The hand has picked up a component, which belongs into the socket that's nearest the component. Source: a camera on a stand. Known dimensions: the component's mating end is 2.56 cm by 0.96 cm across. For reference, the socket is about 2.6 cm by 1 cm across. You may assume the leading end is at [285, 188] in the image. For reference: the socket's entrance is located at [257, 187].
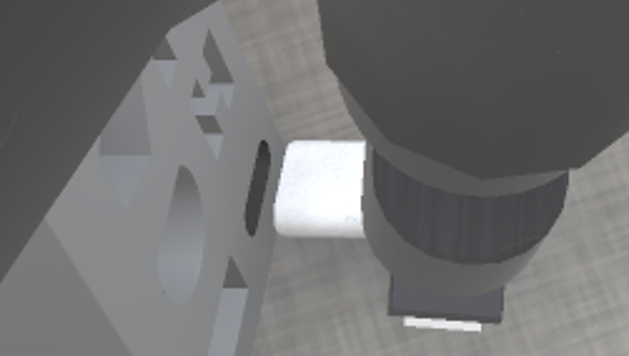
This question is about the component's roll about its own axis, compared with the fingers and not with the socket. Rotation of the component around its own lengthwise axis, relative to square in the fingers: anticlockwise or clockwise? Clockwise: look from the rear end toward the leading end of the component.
clockwise
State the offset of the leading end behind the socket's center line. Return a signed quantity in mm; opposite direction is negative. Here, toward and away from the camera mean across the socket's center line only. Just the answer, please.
-0.1
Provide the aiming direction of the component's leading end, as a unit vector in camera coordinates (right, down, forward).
[-1.00, -0.02, 0.08]
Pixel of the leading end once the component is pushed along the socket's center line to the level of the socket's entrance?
[257, 187]
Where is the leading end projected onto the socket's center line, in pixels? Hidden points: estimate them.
[285, 188]
